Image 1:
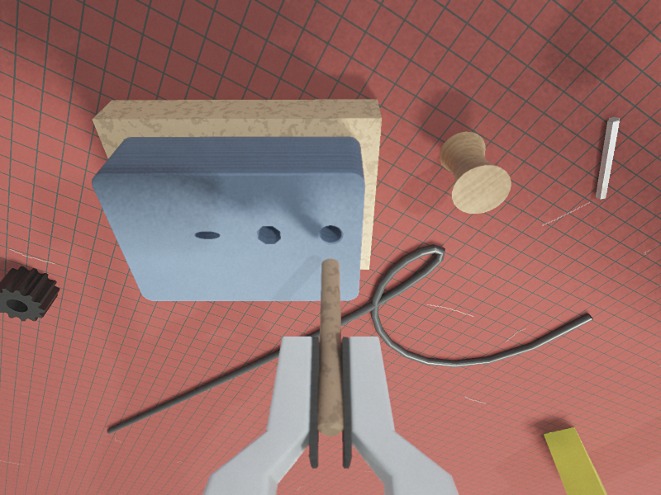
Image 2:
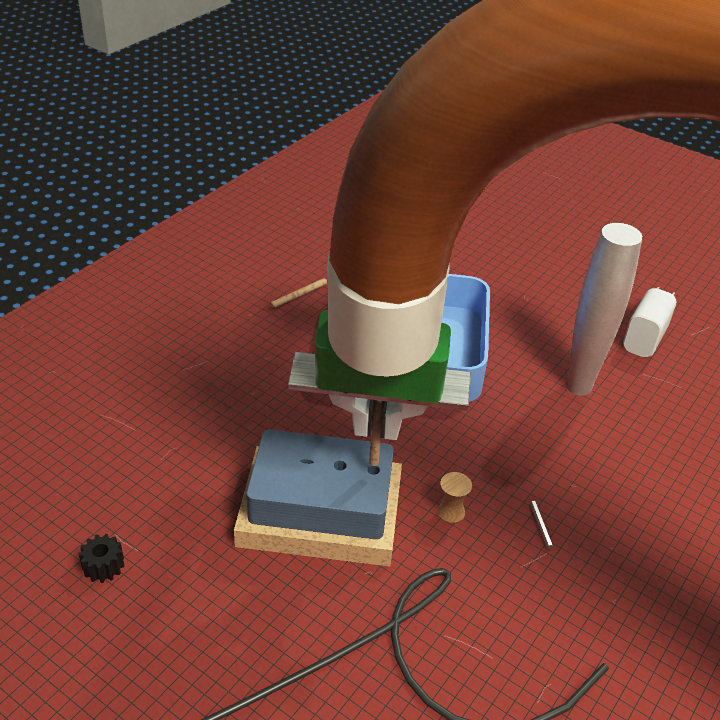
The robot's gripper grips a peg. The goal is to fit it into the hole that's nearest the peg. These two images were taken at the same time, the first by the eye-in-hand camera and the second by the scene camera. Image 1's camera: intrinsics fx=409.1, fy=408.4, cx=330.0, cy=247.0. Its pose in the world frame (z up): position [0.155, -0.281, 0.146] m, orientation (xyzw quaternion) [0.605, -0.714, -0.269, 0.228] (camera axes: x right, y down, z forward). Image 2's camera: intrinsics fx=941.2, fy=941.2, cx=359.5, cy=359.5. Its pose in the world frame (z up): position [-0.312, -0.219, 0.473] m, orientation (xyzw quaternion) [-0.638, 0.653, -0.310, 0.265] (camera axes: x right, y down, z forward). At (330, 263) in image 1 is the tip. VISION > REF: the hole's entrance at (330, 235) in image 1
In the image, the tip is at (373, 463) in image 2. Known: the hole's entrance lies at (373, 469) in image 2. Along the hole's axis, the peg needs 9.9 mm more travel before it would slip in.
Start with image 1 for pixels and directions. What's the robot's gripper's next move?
Shift the peg 3.7 mm to the near side. Then push it straight in.
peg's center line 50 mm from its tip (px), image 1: (330, 412)
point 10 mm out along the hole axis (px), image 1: (330, 255)
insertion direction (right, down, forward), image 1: [0.00, -0.66, 0.75]
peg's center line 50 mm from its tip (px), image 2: (378, 403)
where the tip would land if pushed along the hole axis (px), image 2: (372, 474)
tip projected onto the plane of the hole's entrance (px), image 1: (330, 243)

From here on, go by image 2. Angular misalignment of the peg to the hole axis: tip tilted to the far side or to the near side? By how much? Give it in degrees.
0°
